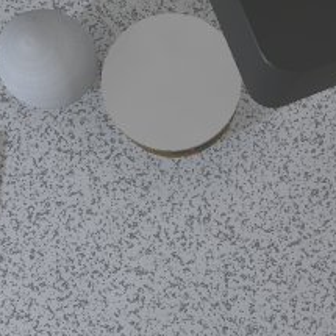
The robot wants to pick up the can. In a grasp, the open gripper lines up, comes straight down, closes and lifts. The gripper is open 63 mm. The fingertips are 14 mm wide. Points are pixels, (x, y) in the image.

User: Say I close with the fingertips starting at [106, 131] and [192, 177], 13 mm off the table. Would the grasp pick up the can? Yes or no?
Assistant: No
